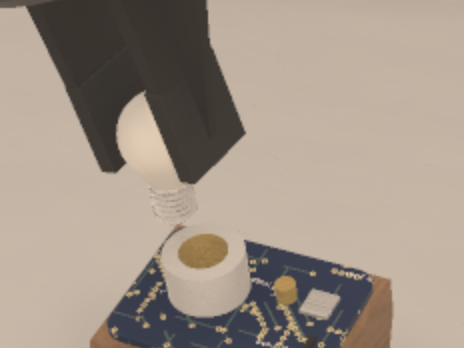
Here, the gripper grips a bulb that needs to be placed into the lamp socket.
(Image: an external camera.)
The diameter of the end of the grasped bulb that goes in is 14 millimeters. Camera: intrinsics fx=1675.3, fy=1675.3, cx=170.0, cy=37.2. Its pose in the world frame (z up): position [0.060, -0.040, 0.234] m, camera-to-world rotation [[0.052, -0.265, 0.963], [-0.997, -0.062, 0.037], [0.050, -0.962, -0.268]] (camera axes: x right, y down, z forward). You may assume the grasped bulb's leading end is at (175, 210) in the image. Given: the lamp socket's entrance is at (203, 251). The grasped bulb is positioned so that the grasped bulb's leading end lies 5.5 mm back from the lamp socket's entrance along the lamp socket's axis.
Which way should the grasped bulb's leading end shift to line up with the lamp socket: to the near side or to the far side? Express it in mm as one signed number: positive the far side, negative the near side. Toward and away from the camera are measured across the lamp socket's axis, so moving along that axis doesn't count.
-14.3
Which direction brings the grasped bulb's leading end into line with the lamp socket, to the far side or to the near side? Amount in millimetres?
14.3 mm to the near side
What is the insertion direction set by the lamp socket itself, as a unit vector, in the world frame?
[0.34, -0.17, -0.93]
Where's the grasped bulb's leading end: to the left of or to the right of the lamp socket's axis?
Left
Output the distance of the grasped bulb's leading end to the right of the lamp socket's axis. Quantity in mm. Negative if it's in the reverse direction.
-6.2
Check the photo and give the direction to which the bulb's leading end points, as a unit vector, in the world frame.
[0.35, -0.16, -0.93]
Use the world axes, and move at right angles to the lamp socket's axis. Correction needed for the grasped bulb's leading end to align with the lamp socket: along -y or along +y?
-y
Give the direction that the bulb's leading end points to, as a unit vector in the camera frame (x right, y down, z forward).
[0.13, 0.81, 0.57]
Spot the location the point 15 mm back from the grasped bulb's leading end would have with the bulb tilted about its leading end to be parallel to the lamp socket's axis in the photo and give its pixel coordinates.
(168, 173)
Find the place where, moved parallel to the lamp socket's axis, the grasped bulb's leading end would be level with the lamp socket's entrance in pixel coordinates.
(177, 224)
